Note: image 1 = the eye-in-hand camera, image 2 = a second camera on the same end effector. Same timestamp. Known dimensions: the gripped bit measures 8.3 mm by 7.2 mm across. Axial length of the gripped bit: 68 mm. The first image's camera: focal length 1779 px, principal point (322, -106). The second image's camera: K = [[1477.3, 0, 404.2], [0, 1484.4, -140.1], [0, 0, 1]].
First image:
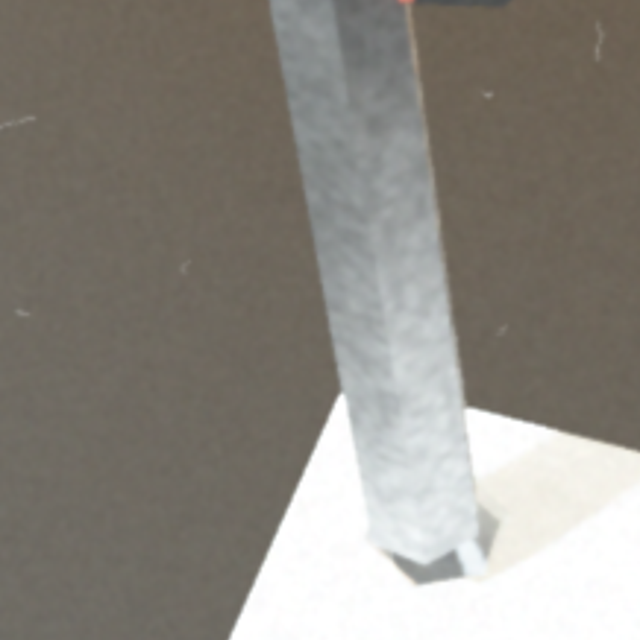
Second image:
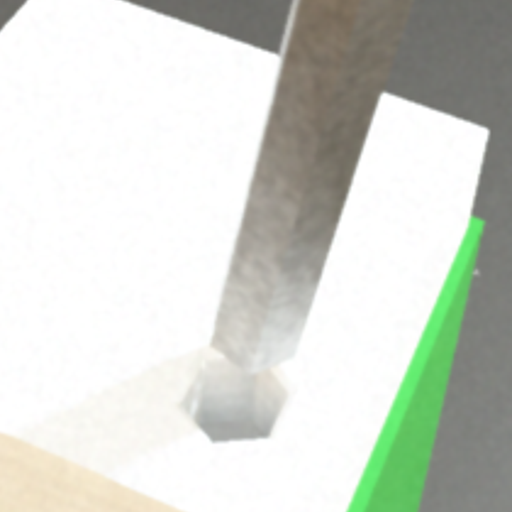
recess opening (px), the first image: (437, 526)
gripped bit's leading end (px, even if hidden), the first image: (424, 518)
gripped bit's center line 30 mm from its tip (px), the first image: (369, 173)
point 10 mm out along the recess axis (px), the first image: (437, 429)
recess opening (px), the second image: (236, 393)
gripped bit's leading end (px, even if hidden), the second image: (254, 333)
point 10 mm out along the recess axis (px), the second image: (243, 318)
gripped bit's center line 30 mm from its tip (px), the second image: (325, 90)
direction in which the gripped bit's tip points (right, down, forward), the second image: [-0.23, 0.76, 0.61]
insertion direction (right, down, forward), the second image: [-0.12, 0.80, 0.58]
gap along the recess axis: 4.4 mm
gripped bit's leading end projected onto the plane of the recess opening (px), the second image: (251, 366)
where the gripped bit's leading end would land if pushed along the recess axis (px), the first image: (424, 560)

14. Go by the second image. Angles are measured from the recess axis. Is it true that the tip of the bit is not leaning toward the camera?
Yes

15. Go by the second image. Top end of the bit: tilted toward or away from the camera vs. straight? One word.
toward

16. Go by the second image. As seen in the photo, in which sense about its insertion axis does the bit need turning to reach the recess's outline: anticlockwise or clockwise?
clockwise

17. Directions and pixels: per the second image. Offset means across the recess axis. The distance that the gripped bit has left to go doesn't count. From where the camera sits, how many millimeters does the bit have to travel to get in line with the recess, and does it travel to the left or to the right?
1.0 mm, to the left

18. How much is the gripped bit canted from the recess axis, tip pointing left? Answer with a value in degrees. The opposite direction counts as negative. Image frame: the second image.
+6.2

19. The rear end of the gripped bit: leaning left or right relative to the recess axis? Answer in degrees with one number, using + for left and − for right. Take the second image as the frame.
-6.2

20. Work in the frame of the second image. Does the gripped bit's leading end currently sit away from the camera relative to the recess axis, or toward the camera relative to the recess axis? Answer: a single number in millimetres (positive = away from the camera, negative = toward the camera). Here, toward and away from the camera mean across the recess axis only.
+2.7

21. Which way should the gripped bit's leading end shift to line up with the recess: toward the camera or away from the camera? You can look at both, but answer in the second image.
toward

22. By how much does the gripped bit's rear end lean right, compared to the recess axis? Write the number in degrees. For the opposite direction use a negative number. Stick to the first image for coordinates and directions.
-6.4

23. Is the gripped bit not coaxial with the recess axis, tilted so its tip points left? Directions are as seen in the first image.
no
